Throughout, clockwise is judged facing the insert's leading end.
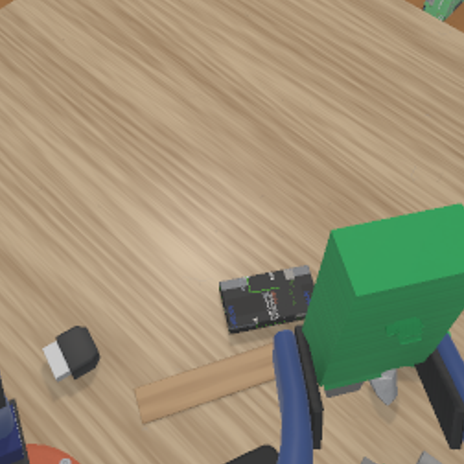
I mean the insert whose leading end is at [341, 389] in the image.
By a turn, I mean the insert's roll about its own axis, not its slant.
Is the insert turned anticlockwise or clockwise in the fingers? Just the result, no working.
clockwise
